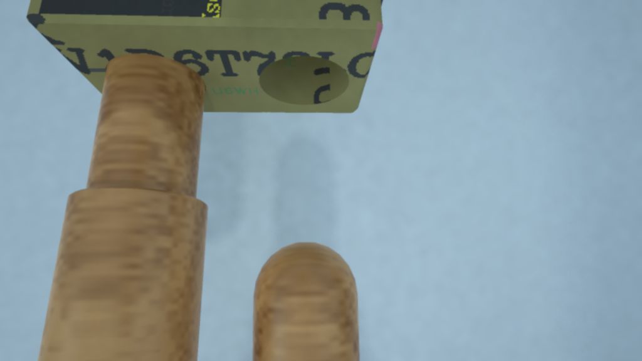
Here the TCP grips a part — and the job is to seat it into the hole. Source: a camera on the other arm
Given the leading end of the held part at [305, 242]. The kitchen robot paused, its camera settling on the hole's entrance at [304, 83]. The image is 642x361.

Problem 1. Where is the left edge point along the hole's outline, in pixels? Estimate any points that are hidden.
[259, 83]

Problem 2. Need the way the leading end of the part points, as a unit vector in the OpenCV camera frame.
[-0.02, -0.98, 0.19]

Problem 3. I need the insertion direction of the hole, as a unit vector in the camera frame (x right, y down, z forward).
[-0.02, -0.96, 0.29]

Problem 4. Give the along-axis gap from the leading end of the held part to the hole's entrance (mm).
47.9

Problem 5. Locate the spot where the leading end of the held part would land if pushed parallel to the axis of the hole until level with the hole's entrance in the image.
[304, 83]

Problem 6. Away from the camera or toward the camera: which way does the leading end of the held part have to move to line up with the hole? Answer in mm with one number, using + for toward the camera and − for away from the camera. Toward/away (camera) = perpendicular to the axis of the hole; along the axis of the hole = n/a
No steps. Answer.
0.1

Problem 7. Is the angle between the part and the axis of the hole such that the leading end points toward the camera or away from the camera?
toward

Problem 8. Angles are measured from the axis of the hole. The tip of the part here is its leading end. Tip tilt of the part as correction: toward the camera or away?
As correction, the tip should be tilted 6° away from the camera.
